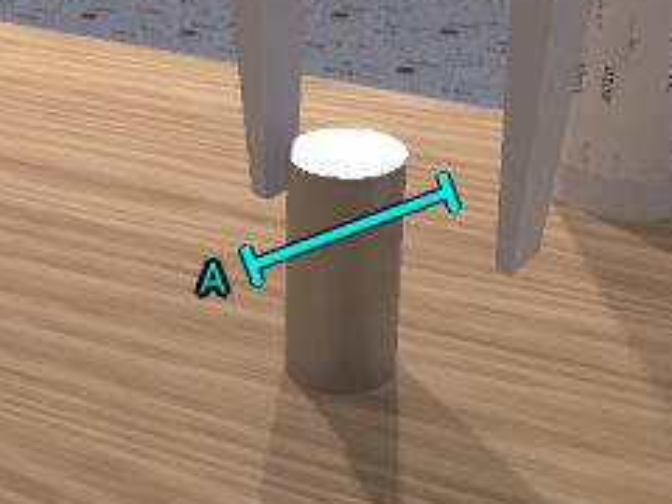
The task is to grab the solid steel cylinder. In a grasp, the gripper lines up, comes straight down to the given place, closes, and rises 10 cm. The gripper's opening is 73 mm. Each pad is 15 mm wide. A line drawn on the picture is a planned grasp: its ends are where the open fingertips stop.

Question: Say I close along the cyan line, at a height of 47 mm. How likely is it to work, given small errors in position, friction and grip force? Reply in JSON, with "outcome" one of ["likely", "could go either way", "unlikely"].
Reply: {"outcome": "likely"}
